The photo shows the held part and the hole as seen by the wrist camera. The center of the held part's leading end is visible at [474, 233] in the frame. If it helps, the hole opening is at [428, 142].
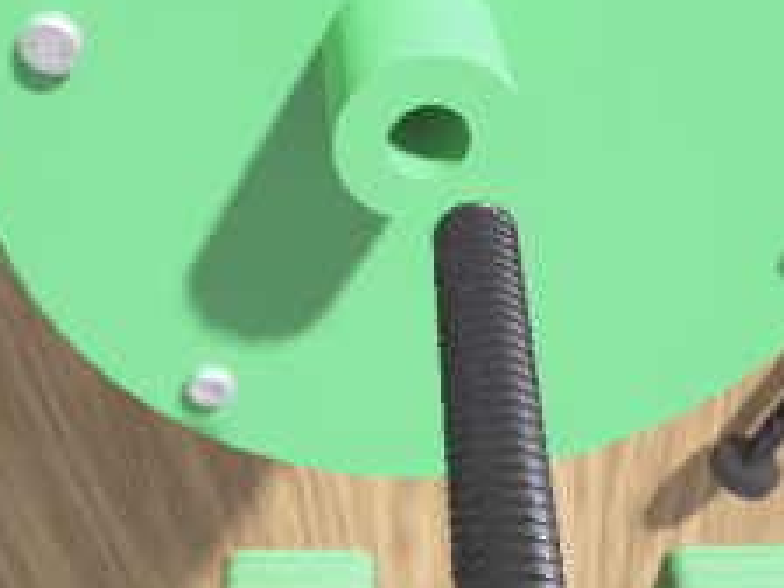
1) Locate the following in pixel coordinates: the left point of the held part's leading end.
[433, 241]

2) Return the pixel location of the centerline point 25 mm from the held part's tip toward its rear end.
[502, 516]

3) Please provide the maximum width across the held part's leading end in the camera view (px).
84 px

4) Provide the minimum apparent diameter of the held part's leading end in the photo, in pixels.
67 px

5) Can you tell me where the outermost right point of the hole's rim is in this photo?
[471, 131]

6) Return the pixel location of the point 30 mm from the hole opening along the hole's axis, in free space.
[491, 446]

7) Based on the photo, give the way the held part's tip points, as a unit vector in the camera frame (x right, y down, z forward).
[0.01, -0.75, 0.66]

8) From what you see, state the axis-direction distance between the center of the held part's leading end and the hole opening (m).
0.009 m

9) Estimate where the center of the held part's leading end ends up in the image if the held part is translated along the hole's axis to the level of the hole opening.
[456, 155]

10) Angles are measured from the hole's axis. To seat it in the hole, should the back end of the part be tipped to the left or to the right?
right

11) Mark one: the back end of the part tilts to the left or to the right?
left

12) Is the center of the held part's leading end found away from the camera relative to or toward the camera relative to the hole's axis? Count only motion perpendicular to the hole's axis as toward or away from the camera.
away

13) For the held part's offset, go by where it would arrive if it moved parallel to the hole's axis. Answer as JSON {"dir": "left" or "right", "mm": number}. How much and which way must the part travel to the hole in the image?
{"dir": "left", "mm": 2}

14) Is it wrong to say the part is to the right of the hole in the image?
No

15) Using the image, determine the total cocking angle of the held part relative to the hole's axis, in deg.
5°
